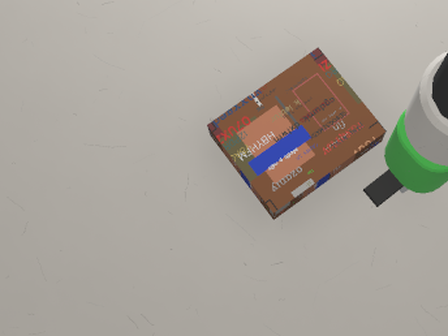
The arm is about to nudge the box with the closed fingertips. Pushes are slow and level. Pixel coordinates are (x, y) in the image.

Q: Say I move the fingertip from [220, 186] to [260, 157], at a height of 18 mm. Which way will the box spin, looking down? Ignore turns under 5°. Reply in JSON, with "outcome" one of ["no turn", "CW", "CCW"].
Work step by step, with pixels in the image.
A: In the image, it goes mostly right.
The center of mass is at [296, 133].
The push's line passes through the center of mass.
Pushing right, through the center of mass, slides it with almost no turn.
Answer: {"outcome": "no turn"}
